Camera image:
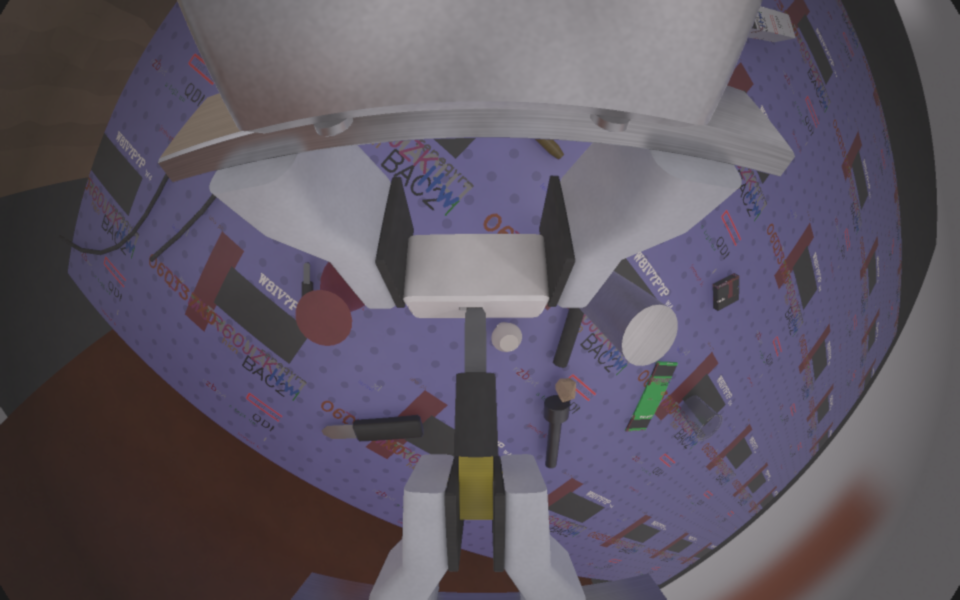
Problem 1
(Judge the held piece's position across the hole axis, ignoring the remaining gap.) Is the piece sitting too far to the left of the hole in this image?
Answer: No
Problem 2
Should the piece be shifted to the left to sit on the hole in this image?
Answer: Yes
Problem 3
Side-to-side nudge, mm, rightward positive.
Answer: -1.1 mm
